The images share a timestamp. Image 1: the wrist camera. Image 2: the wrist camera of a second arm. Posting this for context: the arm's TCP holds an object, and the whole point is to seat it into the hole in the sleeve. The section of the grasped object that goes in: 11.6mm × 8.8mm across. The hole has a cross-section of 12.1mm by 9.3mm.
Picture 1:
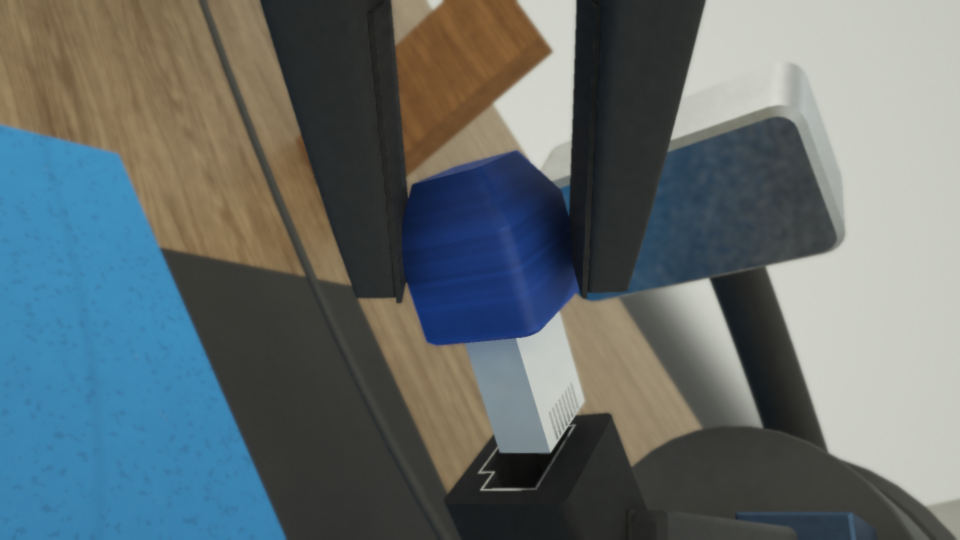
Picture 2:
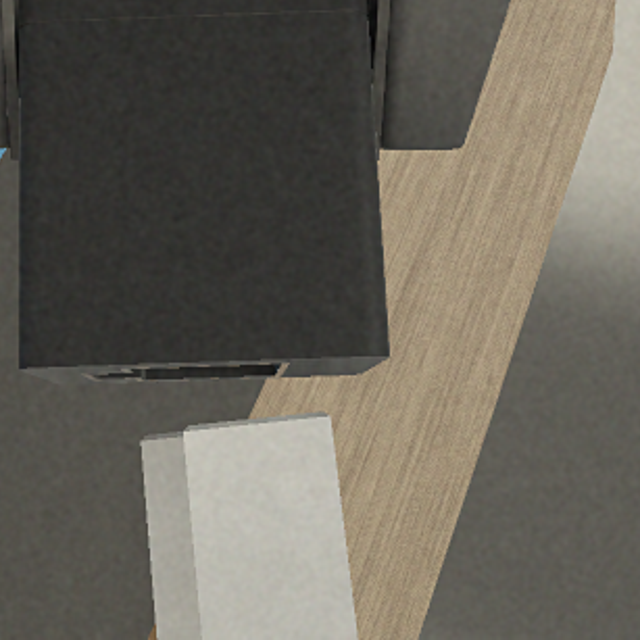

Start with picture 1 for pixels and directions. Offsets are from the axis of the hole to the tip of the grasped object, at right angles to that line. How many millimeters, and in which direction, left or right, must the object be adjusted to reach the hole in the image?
3.0 mm, left
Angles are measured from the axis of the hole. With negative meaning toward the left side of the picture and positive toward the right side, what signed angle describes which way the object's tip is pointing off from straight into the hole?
-5.0°
